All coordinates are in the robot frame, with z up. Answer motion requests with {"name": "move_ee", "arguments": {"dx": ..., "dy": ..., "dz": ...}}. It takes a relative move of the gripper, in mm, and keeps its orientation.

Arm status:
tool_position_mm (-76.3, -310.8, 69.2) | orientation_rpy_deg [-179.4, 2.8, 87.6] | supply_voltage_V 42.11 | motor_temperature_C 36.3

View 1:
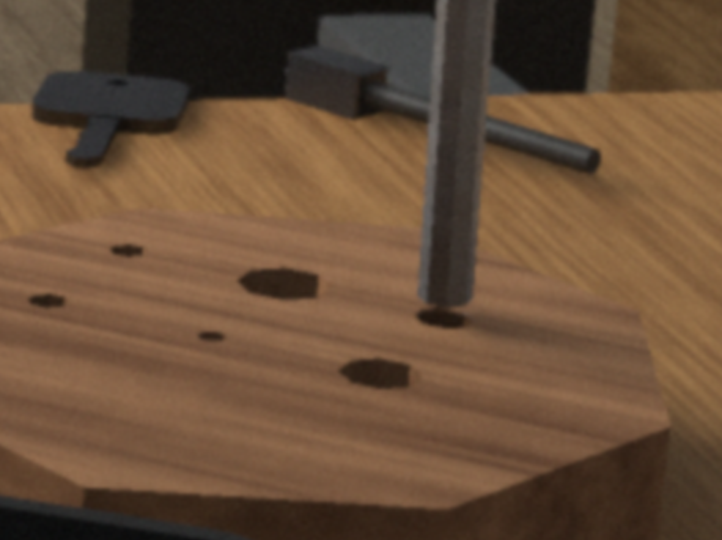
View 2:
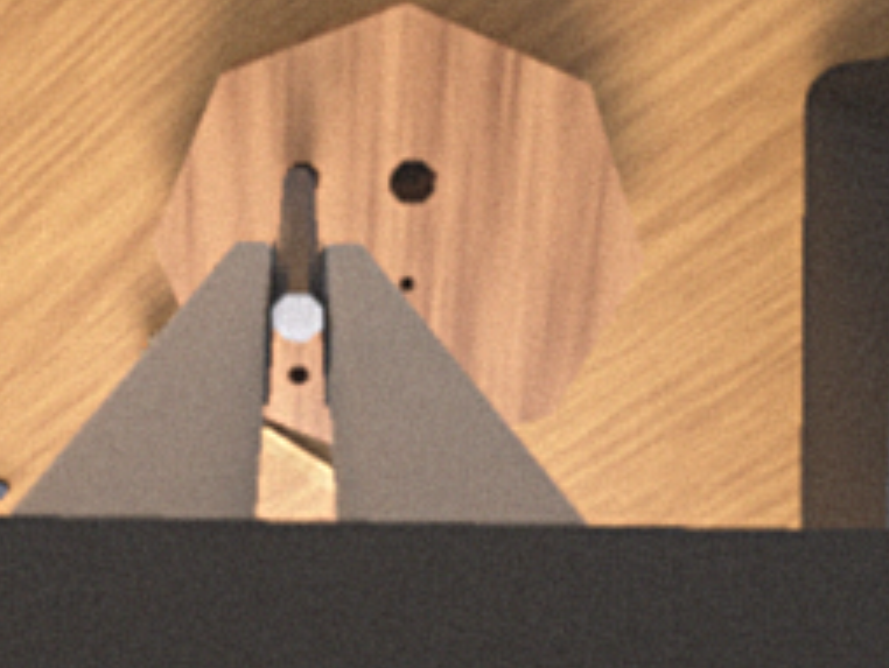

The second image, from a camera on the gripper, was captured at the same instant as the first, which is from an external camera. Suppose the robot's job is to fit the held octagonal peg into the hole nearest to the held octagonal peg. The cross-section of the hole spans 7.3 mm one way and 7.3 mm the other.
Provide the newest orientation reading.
[-179.4, 2.8, 87.6]
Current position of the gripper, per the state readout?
(-76.3, -310.8, 69.2)
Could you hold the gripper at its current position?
{"name": "move_ee", "arguments": {"dx": 0.0, "dy": 0.0, "dz": 0.0}}
